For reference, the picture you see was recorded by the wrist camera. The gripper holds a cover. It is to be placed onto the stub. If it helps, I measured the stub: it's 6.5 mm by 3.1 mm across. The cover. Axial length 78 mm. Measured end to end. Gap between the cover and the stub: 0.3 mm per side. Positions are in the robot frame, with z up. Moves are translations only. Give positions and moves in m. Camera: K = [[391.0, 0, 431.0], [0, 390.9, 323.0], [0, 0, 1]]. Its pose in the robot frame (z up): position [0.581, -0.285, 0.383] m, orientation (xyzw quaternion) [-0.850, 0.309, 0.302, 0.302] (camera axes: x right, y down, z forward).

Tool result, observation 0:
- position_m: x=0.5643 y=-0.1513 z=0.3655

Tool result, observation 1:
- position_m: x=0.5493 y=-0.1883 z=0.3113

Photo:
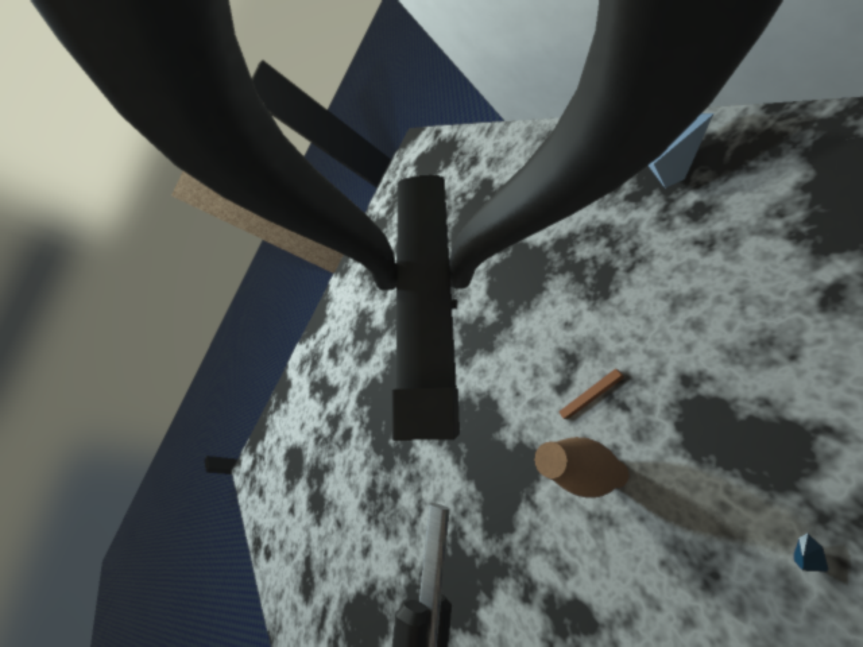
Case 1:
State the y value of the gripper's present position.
-0.1883 m
